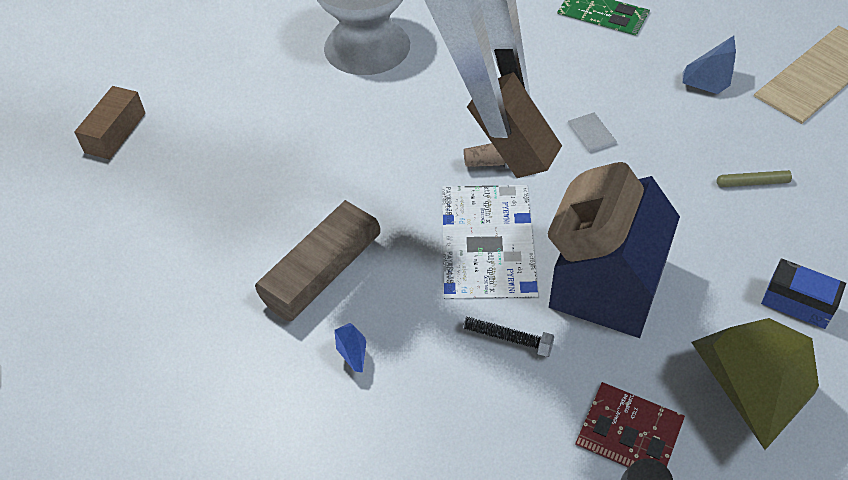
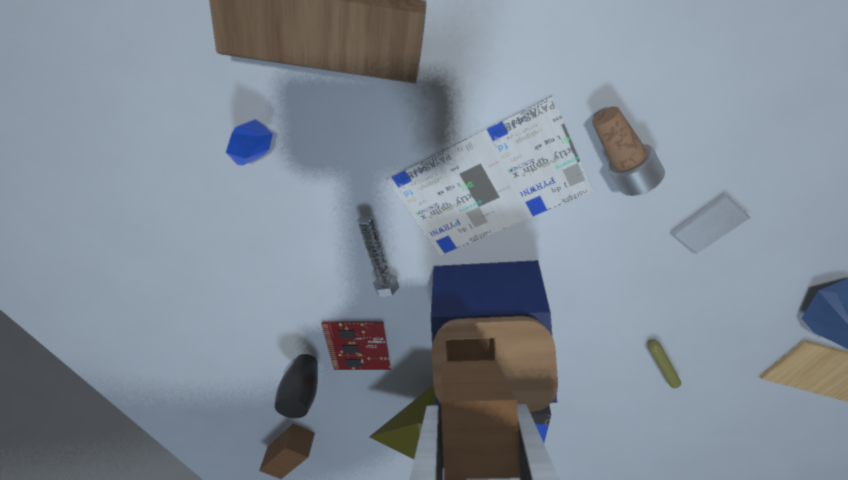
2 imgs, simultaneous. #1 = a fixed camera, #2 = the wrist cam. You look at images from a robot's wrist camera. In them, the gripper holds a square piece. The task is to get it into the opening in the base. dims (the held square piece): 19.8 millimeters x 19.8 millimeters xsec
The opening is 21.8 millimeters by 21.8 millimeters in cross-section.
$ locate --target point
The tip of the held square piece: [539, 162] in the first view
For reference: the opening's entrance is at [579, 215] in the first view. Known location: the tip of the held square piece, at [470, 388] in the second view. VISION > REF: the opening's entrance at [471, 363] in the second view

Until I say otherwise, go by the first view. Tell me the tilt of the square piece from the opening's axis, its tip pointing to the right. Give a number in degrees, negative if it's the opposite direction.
-3

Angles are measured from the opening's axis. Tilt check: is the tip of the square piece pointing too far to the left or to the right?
left

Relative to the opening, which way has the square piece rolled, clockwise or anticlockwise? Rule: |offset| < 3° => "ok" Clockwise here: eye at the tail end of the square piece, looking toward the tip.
ok

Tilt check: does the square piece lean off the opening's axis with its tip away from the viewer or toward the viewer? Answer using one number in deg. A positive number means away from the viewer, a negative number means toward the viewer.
-3

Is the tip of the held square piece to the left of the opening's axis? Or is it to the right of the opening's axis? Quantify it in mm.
0.2 mm right

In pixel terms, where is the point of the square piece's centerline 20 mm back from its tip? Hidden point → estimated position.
[518, 131]

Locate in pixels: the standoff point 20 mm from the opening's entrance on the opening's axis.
[559, 188]

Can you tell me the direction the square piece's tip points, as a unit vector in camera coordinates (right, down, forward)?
[0.57, 0.72, 0.40]

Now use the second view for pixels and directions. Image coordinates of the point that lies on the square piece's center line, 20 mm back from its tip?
[474, 406]

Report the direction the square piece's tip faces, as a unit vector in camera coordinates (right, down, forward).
[0.04, 0.07, 1.00]

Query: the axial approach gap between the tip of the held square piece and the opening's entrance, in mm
39.0

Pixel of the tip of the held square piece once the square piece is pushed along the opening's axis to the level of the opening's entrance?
[471, 363]

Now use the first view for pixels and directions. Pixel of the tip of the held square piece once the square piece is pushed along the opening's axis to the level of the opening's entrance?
[579, 214]
